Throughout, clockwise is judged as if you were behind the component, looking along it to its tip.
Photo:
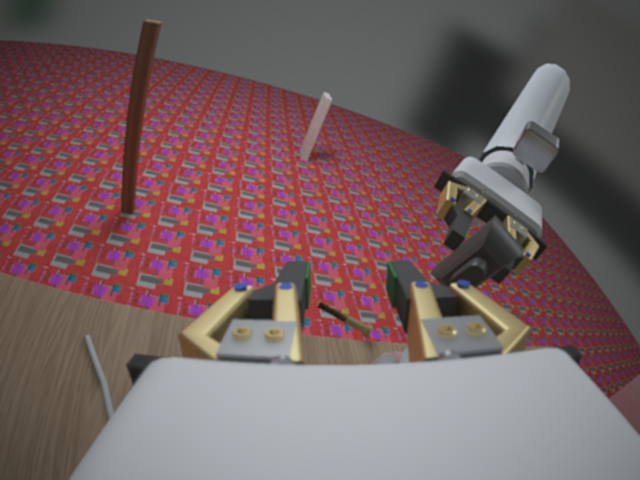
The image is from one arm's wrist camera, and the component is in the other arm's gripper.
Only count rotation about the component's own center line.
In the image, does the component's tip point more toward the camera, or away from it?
toward

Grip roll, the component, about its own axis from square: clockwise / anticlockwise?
anticlockwise

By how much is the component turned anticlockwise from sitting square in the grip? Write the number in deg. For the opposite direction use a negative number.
12.8
